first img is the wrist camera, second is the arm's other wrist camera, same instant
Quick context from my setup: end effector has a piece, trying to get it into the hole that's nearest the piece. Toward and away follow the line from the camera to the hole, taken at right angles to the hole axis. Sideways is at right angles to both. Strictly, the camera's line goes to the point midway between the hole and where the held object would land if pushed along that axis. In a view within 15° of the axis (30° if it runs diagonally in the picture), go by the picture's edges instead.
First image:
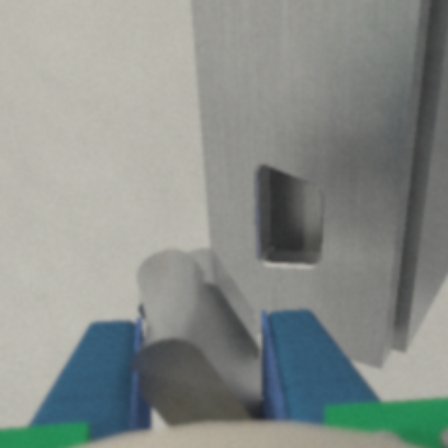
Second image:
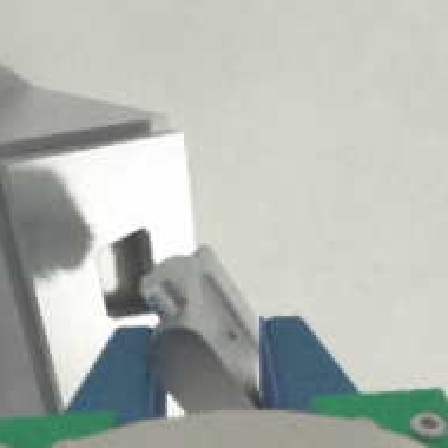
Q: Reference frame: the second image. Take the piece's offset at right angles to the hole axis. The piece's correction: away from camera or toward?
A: Toward the camera.
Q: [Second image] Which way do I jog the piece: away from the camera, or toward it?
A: toward
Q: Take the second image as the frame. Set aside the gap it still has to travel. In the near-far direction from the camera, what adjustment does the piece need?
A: Move it nearer the camera.
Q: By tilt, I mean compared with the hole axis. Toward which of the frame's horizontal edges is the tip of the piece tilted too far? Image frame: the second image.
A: Toward the top edge
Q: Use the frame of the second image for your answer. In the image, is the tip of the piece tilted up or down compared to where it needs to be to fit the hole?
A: up
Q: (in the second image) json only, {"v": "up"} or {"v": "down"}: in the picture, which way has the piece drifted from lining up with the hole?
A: {"v": "up"}
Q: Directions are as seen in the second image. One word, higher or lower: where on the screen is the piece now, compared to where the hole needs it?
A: higher
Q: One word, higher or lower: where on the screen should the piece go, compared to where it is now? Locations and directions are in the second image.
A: lower
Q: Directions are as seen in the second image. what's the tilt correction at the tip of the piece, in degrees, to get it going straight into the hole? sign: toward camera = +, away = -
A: +21°
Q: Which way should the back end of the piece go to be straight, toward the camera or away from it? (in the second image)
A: Away from the camera, by 21°.
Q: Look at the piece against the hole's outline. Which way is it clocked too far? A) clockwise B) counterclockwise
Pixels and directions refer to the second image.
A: B
